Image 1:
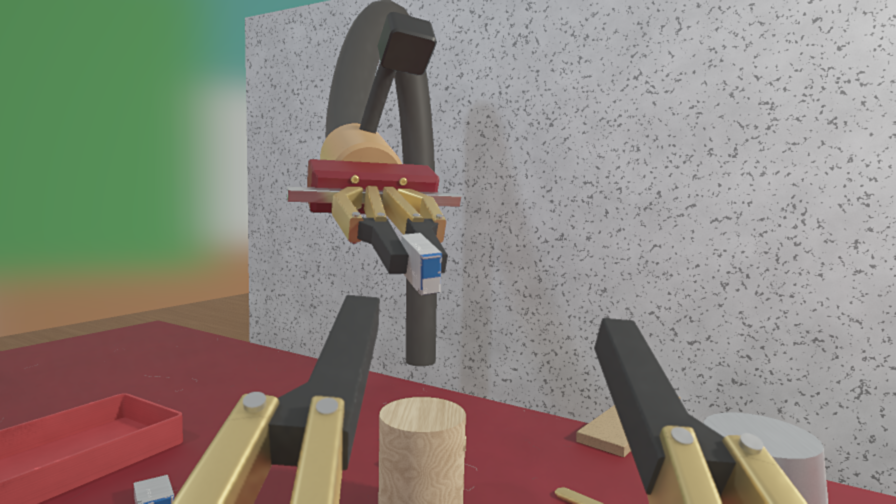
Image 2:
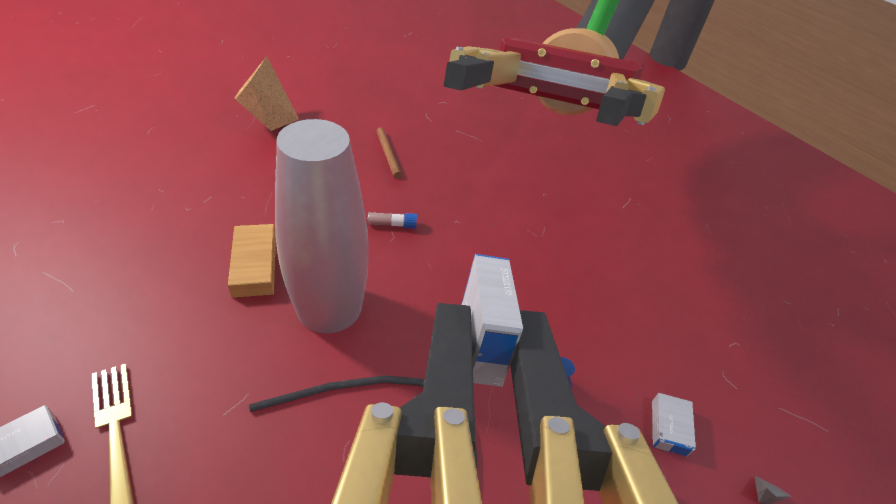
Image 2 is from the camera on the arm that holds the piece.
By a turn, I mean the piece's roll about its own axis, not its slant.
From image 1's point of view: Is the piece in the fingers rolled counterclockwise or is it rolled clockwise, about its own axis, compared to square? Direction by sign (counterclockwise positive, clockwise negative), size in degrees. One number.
+6
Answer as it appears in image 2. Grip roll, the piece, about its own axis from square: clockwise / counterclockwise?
clockwise
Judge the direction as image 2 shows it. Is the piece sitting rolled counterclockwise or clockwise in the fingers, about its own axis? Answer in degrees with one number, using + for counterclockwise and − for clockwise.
-6
